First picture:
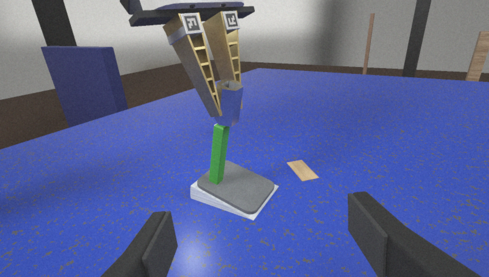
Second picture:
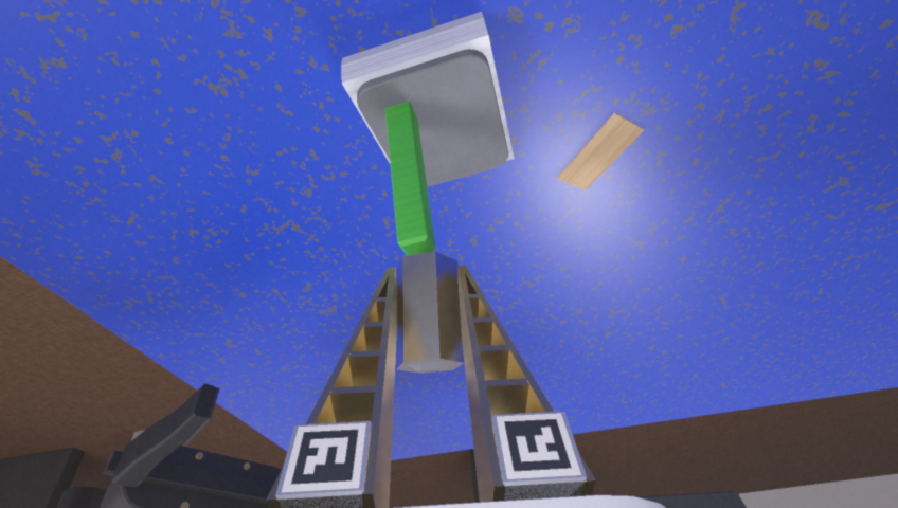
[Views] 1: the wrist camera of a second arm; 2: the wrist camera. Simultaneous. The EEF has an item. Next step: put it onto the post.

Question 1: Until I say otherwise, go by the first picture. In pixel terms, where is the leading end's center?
(226, 120)
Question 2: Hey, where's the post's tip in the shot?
(222, 124)
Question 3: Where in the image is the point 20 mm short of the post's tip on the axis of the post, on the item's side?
(224, 107)
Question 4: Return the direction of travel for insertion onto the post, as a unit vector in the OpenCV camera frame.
[-0.14, 0.85, 0.51]
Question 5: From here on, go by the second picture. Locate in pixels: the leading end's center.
(426, 264)
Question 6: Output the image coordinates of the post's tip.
(417, 249)
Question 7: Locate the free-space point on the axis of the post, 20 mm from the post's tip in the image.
(423, 294)
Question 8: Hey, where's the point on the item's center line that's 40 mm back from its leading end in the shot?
(429, 364)
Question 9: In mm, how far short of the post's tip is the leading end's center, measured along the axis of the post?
6 mm
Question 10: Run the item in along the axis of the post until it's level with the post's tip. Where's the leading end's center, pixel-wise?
(424, 251)
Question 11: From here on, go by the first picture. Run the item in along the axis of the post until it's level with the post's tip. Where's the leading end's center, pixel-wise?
(225, 125)
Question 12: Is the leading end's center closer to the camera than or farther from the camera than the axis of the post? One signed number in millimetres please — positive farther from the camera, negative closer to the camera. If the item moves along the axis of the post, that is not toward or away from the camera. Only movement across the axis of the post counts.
0
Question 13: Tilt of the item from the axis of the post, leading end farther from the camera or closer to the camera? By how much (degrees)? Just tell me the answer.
Farther, 6°
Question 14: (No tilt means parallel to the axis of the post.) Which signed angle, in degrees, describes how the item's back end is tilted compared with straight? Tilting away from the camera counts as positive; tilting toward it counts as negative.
-6°
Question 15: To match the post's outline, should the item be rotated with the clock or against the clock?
against
